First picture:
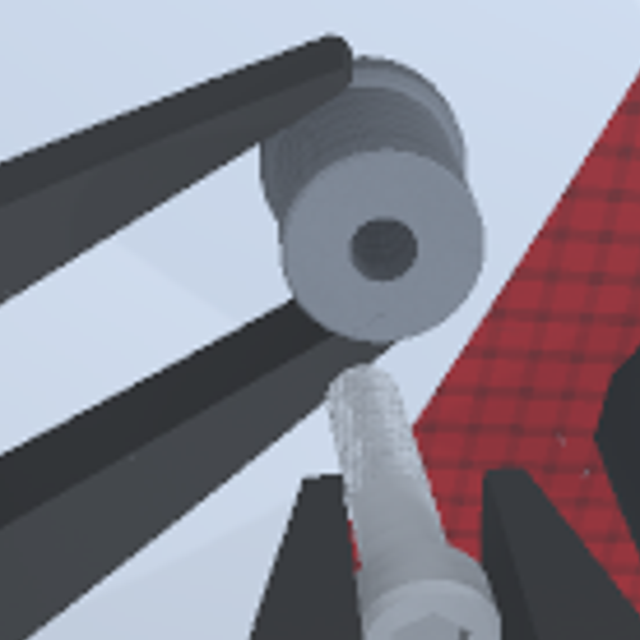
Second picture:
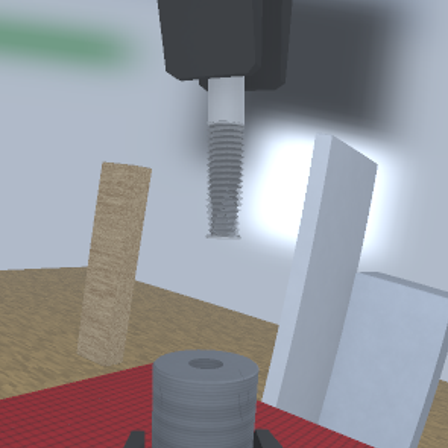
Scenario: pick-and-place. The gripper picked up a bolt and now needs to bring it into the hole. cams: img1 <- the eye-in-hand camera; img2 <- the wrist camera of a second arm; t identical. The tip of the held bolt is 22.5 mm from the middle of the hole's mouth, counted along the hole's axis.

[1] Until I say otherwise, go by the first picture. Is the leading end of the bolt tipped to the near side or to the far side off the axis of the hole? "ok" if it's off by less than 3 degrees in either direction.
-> ok
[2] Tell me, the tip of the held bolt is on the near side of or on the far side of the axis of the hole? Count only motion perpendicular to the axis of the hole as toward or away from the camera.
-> far side
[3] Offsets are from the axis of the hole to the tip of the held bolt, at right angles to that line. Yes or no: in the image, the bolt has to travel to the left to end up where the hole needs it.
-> No
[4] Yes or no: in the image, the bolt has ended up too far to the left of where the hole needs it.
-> Yes
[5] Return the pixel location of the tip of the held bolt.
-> [362, 397]
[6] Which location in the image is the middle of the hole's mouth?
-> [383, 250]
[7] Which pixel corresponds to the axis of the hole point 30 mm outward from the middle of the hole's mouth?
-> [416, 391]
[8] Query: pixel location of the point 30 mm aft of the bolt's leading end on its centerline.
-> [414, 596]
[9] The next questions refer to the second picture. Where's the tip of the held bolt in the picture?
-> [223, 238]
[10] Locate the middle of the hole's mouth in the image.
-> [205, 363]
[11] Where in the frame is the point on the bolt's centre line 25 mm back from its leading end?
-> [226, 86]
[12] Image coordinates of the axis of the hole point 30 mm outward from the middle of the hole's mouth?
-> [210, 191]
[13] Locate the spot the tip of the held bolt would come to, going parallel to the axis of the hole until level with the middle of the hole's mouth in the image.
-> [218, 372]
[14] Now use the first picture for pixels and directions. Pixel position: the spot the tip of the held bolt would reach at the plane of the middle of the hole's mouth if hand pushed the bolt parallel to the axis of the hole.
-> [345, 291]
